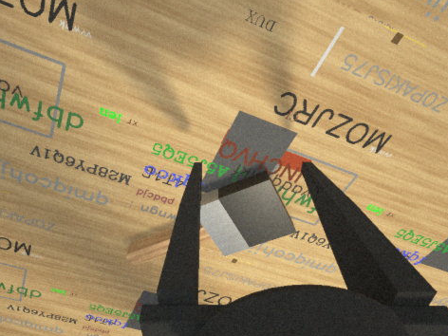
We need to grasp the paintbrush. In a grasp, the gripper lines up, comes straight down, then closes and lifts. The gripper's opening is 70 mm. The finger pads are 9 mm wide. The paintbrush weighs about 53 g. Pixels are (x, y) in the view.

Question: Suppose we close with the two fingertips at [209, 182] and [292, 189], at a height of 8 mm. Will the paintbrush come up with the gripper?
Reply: No.
